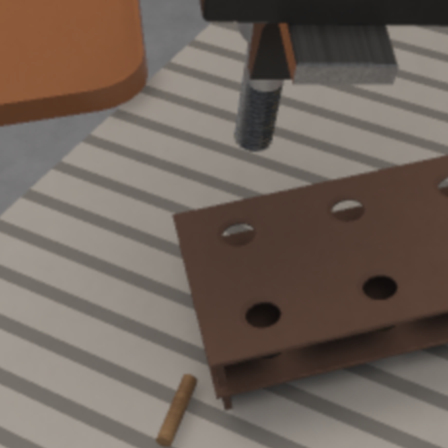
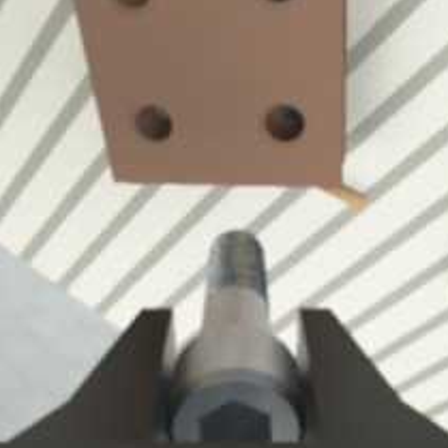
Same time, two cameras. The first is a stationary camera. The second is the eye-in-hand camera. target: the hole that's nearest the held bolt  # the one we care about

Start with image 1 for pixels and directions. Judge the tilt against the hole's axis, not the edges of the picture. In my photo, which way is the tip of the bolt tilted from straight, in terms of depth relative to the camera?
Away from the camera
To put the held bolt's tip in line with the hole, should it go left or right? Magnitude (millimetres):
Left, 5.4 mm
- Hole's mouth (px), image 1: [262, 313]
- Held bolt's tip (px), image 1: [252, 138]
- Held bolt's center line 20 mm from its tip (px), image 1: [261, 90]
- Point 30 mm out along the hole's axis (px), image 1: [253, 252]
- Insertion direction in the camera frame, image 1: [0.05, 0.66, 0.75]
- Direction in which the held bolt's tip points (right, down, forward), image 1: [-0.19, 0.53, 0.82]
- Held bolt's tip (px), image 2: [236, 254]
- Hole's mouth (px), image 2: [284, 124]
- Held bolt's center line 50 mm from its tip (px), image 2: [235, 408]
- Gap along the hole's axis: 76.8 mm
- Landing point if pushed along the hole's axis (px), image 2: [283, 108]
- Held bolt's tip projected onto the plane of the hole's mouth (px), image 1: [277, 309]
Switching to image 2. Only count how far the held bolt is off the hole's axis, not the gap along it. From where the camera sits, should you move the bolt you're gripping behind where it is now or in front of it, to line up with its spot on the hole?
Behind
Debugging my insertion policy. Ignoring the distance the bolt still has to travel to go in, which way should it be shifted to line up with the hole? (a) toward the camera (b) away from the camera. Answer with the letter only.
b
